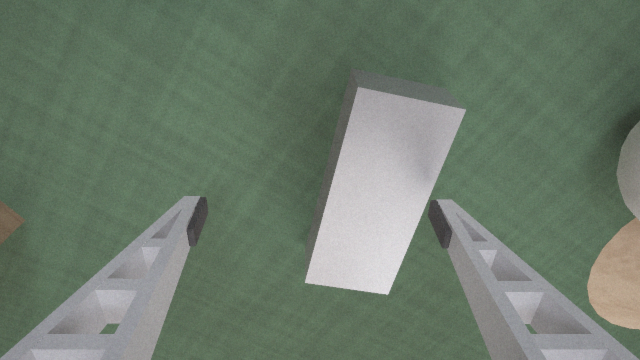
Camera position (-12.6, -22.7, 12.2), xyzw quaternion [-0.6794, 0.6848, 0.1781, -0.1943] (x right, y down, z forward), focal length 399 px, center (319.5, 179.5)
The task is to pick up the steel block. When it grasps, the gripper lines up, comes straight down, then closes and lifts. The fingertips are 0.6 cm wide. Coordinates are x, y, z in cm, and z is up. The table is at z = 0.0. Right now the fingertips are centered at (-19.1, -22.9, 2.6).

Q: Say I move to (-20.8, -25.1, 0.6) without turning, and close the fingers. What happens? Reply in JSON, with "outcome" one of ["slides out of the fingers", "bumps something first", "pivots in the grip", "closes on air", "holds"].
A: {"outcome": "holds"}

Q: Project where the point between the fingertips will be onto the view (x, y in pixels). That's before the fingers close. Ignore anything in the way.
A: (382, 210)
